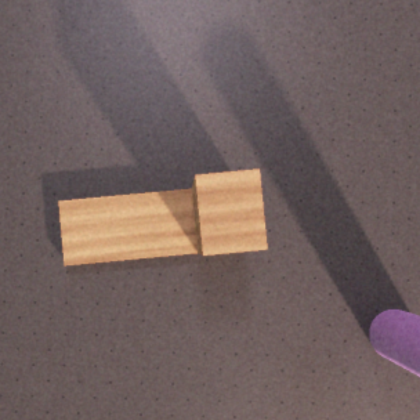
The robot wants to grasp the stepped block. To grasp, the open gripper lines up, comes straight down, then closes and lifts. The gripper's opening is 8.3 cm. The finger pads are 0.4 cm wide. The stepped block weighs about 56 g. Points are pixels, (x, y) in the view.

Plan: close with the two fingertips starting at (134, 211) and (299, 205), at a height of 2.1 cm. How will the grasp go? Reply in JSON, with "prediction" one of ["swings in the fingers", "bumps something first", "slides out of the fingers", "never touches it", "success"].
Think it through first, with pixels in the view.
Way in: clear.
The fingers overlap it by 5.2 cm from their tips.
Width at the pads: 2.6 cm
Once gripped, the pads press on it head-on.
Weight: about 56 g
Center of mass: (194, 219), 1.5 cm horizontally from the middle of where it's gripped
The pads can hold that.
Answer: {"prediction": "success"}
